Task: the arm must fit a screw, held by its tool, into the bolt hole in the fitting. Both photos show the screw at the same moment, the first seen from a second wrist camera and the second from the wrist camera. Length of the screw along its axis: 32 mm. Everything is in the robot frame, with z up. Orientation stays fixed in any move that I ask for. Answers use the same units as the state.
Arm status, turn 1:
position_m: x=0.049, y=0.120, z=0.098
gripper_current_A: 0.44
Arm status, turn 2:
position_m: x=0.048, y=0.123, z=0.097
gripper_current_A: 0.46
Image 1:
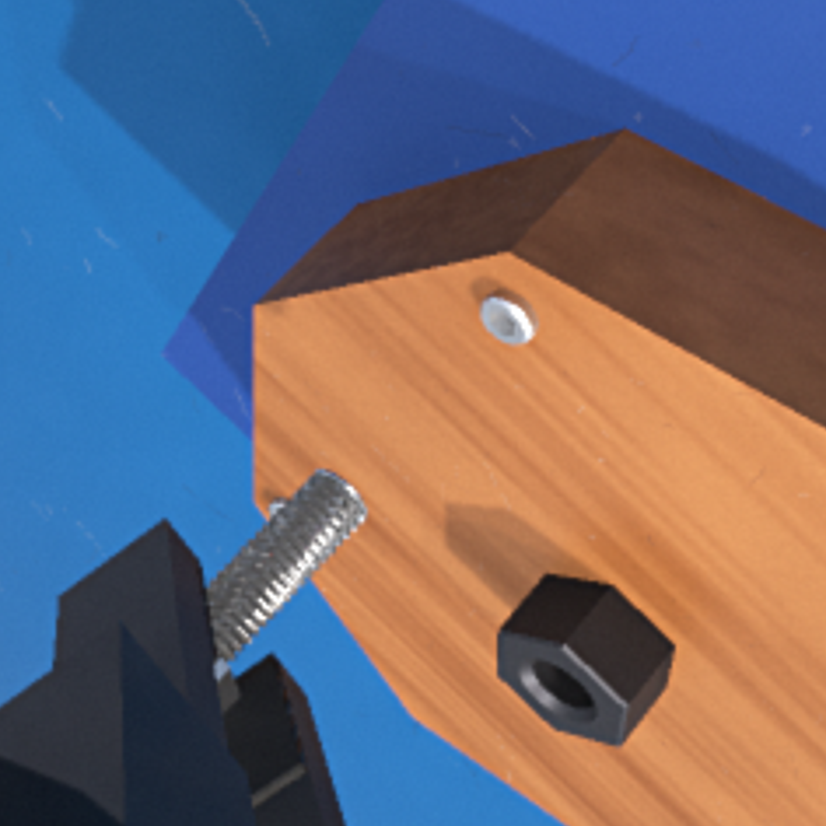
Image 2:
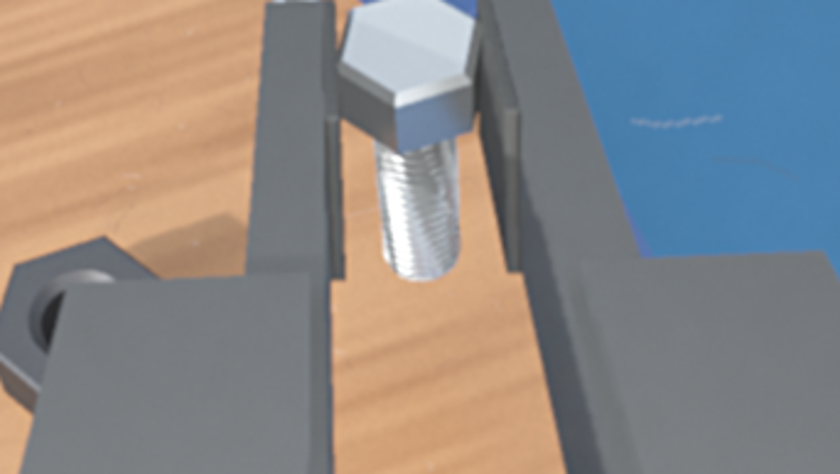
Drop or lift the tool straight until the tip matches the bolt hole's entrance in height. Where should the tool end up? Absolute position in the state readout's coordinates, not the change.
x=0.048, y=0.123, z=0.092

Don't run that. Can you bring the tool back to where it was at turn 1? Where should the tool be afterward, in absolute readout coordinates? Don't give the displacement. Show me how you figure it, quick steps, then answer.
Now at x=0.048, y=0.123, z=0.097
Move by x=0.001, y=-0.003, z=0.001
x: 0.048 + 0.001 = 0.049
y: 0.123 - 0.003 = 0.120
z: 0.097 + 0.001 = 0.098
Answer: x=0.049, y=0.120, z=0.098

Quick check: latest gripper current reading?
0.46 A
